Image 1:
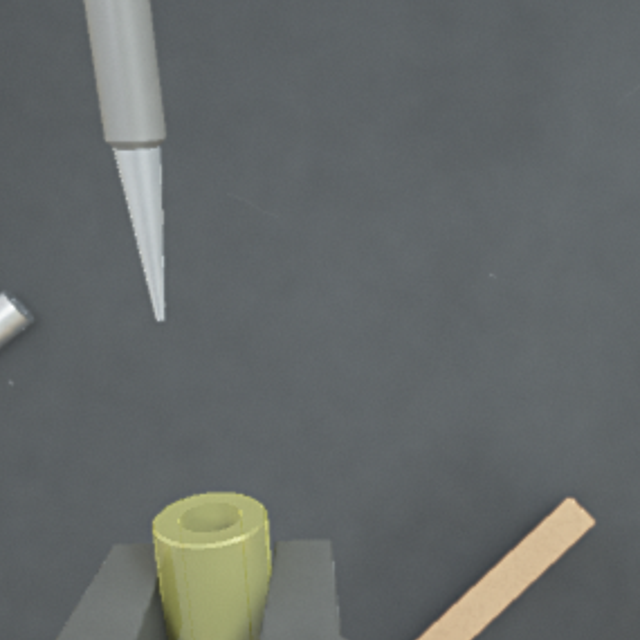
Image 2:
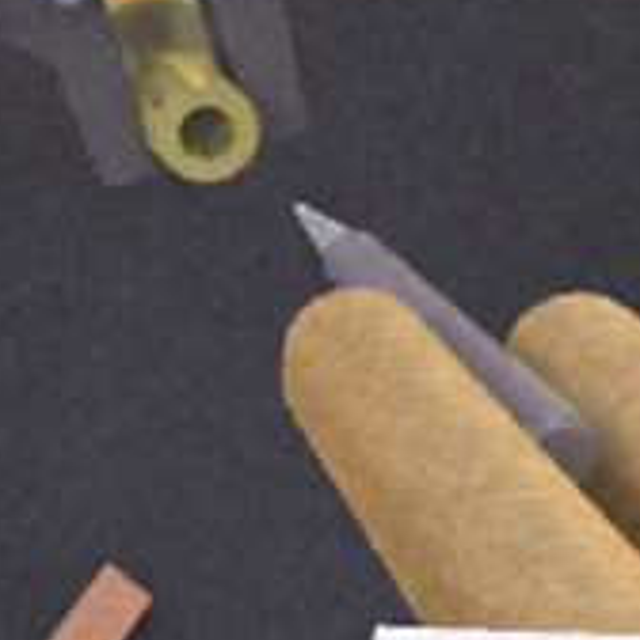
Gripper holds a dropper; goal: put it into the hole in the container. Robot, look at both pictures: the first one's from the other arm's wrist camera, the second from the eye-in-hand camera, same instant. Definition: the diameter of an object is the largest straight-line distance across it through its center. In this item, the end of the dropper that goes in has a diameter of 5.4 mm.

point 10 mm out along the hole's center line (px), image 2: (223, 150)

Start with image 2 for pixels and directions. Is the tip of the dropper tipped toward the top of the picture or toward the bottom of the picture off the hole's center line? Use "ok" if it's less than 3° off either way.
ok

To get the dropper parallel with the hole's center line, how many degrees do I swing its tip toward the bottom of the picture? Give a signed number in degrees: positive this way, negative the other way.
-1
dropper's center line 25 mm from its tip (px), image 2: (361, 267)
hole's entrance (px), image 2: (207, 133)
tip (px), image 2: (299, 208)
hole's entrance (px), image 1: (210, 516)
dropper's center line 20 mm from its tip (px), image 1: (138, 157)

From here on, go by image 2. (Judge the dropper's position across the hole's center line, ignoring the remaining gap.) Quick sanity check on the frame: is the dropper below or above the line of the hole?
Below

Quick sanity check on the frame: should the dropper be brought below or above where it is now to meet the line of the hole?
Above

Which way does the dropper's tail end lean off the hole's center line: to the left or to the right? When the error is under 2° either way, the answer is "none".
none
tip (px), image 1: (160, 319)

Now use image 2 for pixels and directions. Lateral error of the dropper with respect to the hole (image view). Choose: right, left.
Right

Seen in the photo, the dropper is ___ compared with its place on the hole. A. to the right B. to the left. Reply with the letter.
A
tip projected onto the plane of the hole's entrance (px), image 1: (181, 499)
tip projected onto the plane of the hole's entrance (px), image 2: (250, 157)
